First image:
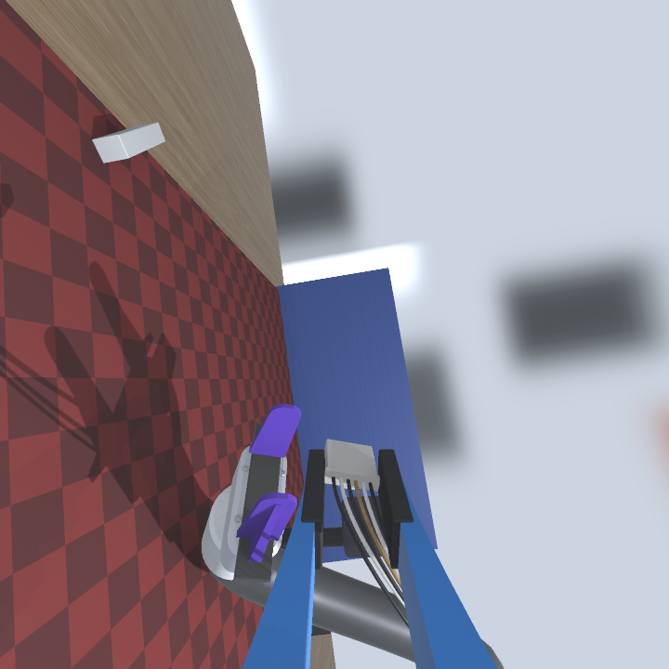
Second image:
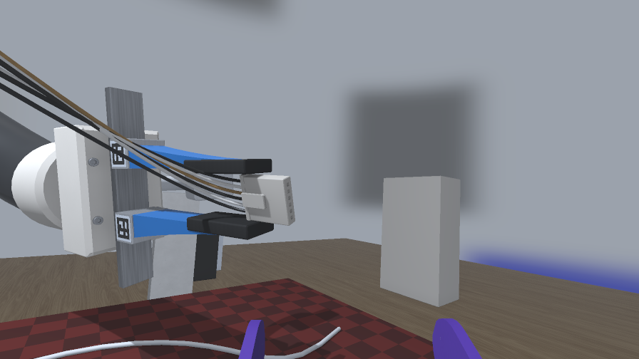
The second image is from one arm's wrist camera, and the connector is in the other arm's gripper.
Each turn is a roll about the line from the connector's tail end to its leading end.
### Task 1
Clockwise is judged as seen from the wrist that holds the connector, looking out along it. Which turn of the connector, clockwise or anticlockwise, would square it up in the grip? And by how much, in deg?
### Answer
anticlockwise, 12°
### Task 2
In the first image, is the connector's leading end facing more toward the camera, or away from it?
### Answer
away
